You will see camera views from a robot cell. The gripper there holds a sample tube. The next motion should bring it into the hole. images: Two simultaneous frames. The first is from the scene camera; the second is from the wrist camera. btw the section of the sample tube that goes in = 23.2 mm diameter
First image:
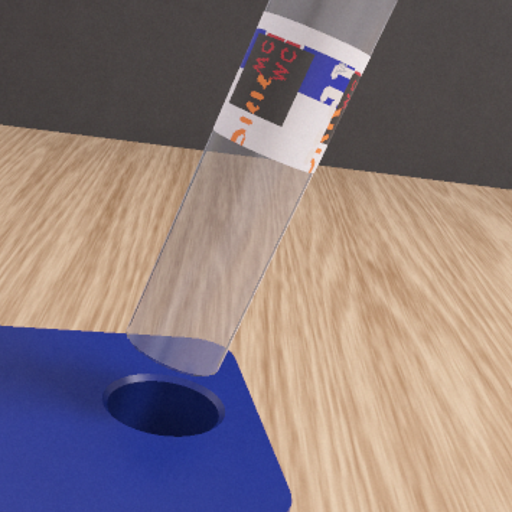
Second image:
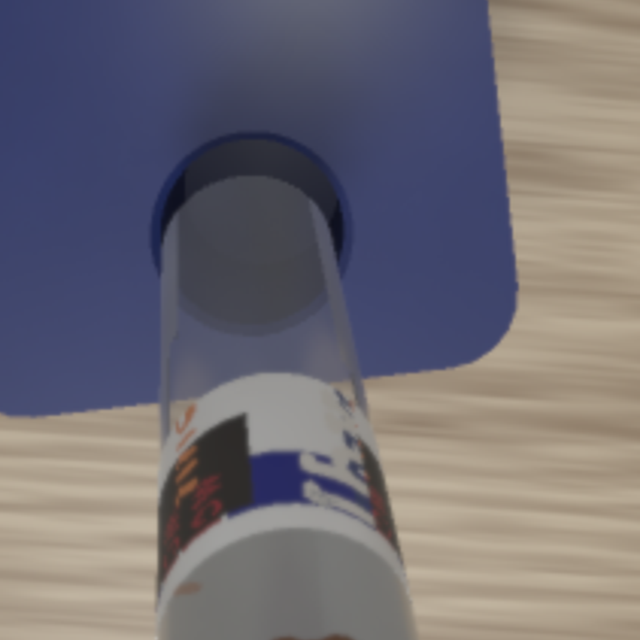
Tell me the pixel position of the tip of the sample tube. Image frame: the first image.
(170, 353)
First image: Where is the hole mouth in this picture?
(163, 403)
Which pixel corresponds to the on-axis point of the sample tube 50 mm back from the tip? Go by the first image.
(263, 150)
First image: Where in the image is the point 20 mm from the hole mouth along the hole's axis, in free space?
(174, 327)
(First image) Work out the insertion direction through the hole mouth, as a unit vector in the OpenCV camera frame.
[-0.10, 0.89, 0.44]
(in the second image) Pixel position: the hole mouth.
(251, 233)
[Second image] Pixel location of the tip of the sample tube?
(247, 250)
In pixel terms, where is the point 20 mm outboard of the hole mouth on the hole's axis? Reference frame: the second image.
(246, 261)
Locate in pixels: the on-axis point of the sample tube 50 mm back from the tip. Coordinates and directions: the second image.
(269, 473)
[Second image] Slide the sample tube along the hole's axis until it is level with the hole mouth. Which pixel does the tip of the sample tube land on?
(250, 232)
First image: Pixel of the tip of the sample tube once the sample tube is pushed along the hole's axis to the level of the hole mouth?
(163, 403)
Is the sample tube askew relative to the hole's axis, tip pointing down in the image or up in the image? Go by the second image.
Up
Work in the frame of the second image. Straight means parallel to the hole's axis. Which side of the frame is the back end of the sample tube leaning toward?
Right
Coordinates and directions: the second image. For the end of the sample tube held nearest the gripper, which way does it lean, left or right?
right
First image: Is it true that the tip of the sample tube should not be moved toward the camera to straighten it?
Yes
